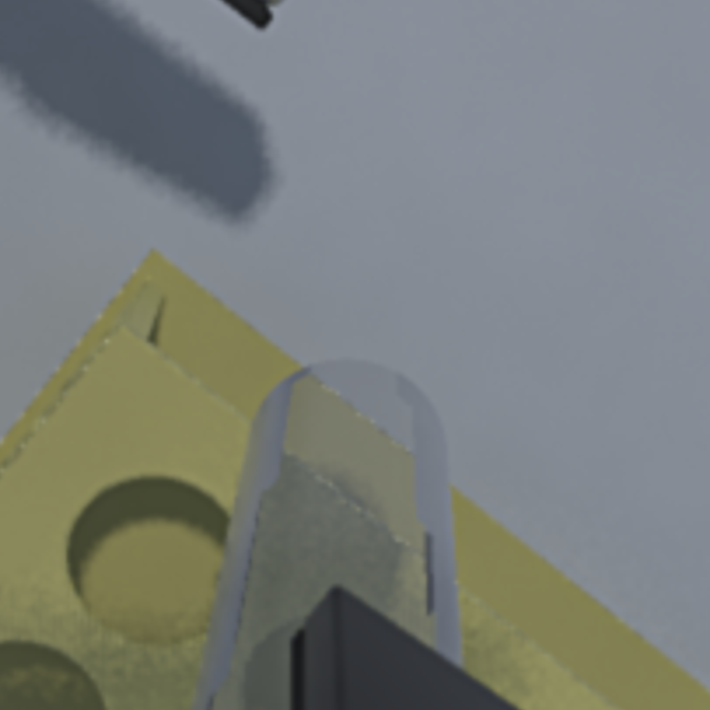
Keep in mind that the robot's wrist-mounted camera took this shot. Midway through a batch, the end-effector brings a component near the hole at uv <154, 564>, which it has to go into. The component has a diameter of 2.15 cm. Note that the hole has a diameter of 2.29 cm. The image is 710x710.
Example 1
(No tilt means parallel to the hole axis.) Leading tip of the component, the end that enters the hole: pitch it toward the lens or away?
Away
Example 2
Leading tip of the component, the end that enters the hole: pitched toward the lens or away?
Toward the lens
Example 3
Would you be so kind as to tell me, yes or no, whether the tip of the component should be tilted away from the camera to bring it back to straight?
Yes
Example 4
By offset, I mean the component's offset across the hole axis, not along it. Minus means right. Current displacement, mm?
-20.5 mm
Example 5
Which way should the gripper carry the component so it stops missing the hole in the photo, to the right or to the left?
It should carry it to the left.
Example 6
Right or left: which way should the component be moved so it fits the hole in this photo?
left
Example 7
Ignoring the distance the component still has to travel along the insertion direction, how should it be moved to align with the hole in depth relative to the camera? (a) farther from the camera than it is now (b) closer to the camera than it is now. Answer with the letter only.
a
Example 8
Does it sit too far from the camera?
No.
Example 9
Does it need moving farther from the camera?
Yes.
